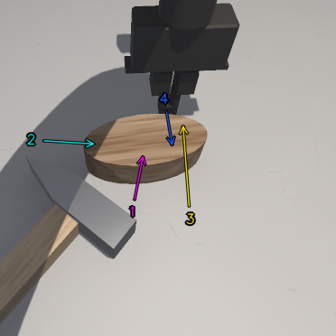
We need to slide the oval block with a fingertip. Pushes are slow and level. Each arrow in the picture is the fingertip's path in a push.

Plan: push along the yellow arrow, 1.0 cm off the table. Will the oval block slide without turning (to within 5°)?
No.
